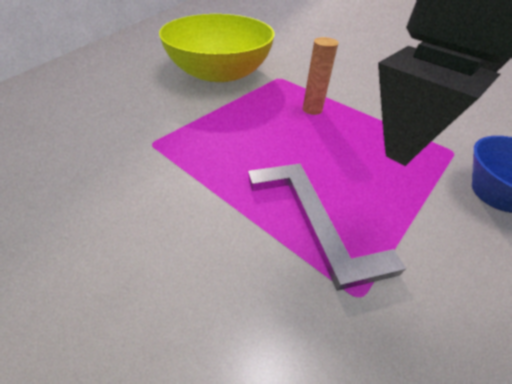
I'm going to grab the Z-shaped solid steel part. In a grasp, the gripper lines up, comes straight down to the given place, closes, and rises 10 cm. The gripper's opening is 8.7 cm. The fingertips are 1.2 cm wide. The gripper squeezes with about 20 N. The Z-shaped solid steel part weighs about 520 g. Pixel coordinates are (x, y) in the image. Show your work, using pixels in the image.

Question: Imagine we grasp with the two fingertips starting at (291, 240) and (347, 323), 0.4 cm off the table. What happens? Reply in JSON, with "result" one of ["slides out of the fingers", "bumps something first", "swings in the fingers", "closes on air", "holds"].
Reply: Way in: clear.
Between the pads: nothing. They close 0.5 cm to the side of it.
Answer: {"result": "closes on air"}
